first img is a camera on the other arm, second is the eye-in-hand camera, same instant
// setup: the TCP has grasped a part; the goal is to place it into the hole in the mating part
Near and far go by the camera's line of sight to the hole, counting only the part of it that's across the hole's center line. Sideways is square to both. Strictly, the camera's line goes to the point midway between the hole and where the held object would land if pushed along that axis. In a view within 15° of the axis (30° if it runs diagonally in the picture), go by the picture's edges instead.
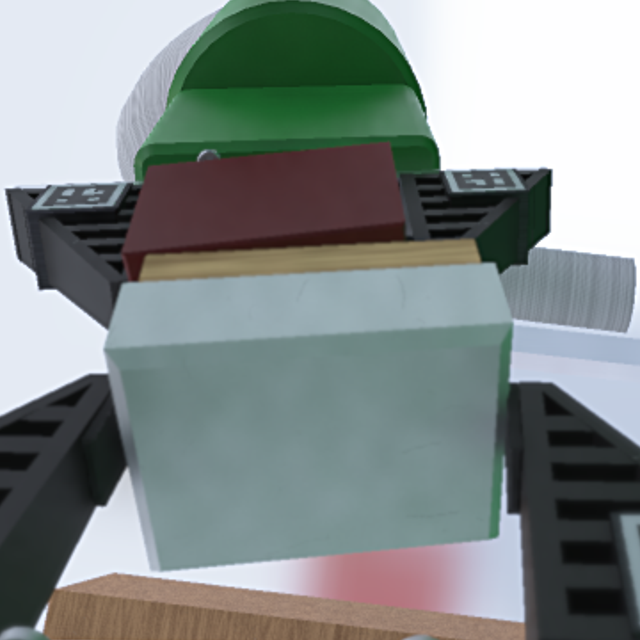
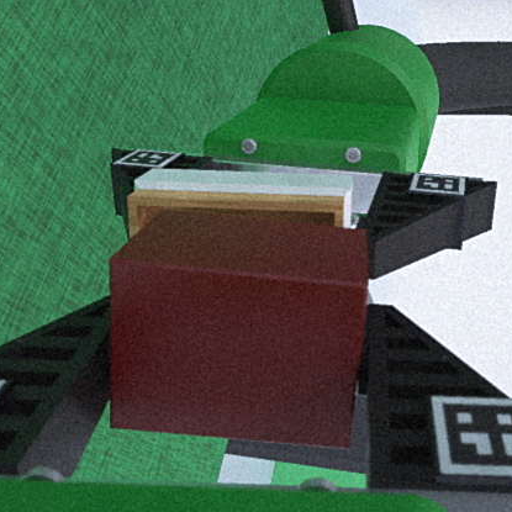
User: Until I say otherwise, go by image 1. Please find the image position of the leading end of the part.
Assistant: [280, 324]
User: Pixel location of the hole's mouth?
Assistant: [320, 347]
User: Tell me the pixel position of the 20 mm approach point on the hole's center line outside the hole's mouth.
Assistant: [318, 276]
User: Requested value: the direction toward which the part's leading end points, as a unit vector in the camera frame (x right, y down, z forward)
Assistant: [0.15, 0.50, -0.85]
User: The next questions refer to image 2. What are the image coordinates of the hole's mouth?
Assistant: [236, 279]
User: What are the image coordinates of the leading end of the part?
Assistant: [260, 289]
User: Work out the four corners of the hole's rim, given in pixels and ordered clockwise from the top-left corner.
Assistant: [136, 205], [334, 212], [331, 348], [144, 342]
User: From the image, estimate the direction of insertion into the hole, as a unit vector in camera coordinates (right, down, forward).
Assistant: [0.00, -0.27, 0.96]
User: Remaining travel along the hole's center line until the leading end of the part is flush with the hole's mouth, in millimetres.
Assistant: 6.3 mm
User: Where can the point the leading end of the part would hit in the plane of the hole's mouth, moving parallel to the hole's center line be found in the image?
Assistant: [264, 279]
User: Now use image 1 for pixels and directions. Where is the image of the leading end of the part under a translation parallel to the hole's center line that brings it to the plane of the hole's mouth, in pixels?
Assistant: [279, 348]
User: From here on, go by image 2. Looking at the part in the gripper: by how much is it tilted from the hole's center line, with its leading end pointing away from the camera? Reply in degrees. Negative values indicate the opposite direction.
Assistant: -1
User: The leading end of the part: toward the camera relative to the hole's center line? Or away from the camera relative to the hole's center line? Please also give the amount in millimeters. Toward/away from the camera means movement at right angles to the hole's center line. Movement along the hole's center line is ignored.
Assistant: toward, 2.6 mm
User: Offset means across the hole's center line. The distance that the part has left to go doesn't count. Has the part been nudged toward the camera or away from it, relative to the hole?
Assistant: Toward it
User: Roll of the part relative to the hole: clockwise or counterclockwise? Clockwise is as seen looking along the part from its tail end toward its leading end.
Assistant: clockwise
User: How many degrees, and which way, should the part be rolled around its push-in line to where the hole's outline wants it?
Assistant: 4° counterclockwise.
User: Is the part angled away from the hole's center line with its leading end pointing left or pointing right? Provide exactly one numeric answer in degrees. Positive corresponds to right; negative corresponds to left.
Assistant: -1
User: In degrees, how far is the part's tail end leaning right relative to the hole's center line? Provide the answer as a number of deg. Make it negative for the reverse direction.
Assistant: 1
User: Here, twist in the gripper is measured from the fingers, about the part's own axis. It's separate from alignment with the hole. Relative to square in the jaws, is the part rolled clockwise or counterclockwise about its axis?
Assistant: clockwise
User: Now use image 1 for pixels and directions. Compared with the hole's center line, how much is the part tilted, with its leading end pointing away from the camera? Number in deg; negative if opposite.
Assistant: -1
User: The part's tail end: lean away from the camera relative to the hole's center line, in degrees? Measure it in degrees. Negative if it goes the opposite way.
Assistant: 1
